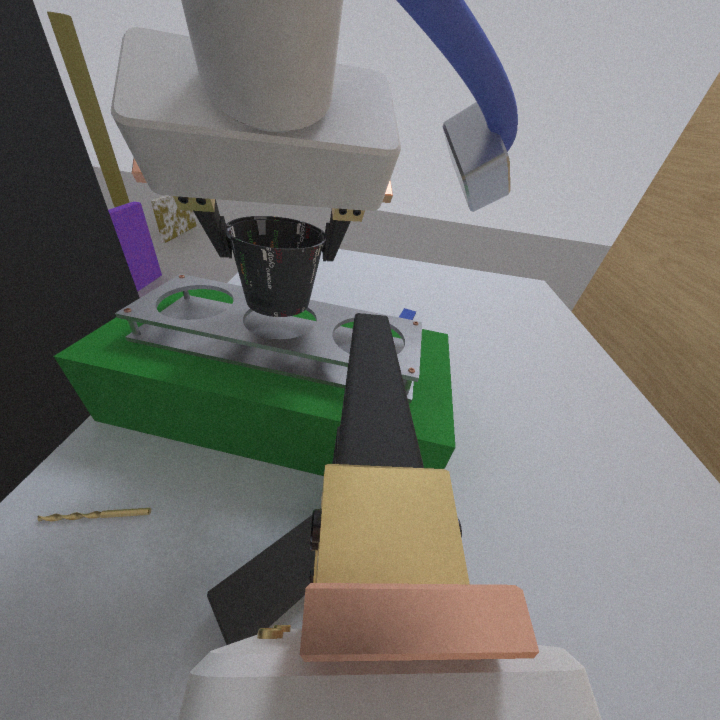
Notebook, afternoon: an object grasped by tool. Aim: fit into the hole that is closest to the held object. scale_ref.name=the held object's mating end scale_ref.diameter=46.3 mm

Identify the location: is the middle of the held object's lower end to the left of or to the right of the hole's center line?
Left

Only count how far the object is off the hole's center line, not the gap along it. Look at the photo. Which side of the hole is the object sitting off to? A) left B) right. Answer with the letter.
A

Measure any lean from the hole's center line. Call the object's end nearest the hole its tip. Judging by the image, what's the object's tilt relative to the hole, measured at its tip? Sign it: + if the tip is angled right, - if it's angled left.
-2.1°

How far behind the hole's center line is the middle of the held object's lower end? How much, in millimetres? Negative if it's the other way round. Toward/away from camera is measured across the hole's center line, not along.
2

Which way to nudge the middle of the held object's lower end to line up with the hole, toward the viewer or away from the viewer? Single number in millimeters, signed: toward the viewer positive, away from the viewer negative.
2
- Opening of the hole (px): (280, 318)
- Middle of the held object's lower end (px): (278, 301)
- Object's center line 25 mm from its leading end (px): (277, 270)
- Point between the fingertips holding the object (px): (278, 254)
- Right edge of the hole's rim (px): (316, 317)
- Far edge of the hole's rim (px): (279, 300)
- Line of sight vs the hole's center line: 58.1 degrees
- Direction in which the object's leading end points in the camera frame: [-0.15, 0.77, 0.61]
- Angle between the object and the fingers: 33.9 degrees
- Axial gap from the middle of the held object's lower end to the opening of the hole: 14 mm
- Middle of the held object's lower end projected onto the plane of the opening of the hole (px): (279, 316)
